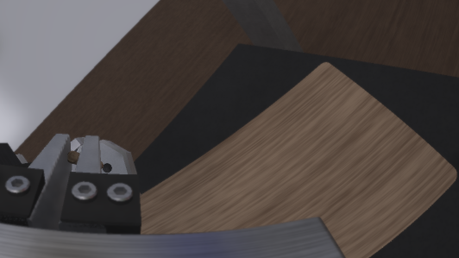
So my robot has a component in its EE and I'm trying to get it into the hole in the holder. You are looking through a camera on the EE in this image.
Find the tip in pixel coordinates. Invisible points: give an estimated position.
(98, 165)
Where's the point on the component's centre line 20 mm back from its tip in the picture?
(88, 162)
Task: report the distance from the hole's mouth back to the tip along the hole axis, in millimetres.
10.0 mm
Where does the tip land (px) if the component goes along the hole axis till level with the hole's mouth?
(104, 165)
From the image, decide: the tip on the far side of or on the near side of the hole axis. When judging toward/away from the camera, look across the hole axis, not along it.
Far side
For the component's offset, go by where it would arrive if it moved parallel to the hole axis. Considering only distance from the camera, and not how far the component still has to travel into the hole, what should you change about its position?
Move it closer to the camera
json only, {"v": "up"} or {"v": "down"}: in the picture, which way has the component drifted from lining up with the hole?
{"v": "up"}
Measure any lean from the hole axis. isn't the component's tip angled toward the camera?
no
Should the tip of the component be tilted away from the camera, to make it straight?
No
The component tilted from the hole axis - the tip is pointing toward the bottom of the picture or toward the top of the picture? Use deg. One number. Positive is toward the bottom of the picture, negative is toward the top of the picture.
4.5
